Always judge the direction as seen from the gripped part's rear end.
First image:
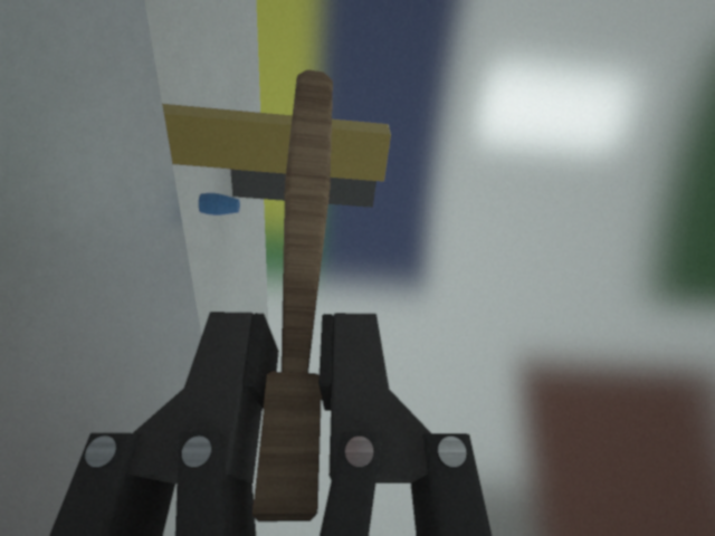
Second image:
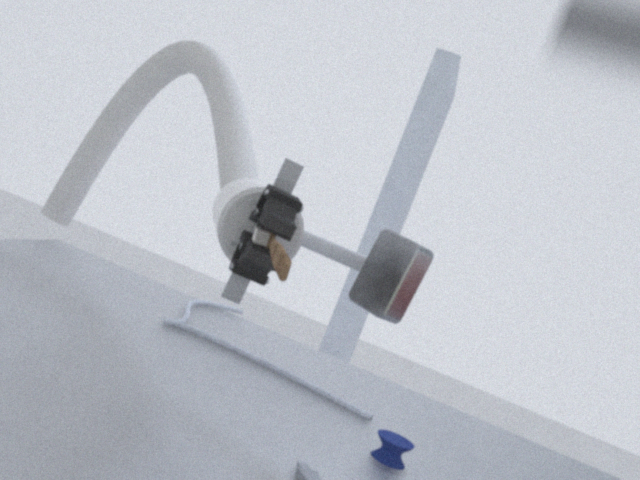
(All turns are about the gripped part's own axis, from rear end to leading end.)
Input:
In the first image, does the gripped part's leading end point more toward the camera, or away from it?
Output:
away
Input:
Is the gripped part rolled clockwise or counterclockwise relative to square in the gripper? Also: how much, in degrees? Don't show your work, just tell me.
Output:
clockwise, 9°
